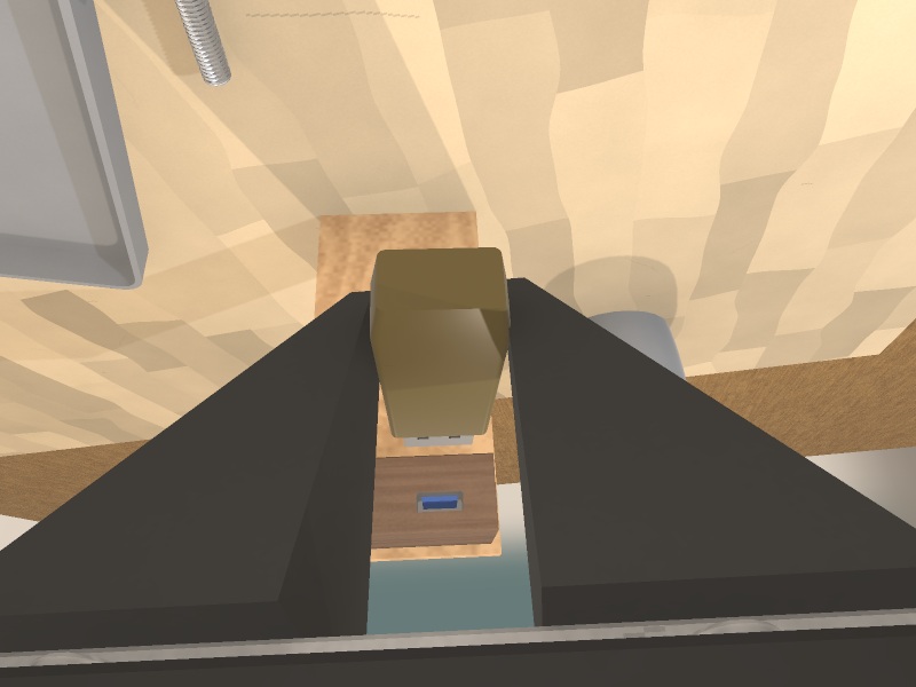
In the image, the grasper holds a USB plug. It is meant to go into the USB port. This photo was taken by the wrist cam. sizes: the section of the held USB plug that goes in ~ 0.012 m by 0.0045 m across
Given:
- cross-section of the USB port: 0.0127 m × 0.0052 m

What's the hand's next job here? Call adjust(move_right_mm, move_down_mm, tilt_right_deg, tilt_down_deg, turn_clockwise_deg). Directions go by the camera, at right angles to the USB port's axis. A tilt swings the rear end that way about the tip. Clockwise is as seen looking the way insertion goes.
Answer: adjust(0.0, -0.1, -1, 0, 0)
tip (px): (438, 434)
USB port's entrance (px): (439, 501)
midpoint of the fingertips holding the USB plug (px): (440, 303)
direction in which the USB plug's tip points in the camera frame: [-0.02, 0.44, 0.90]
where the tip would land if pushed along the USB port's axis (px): (439, 501)
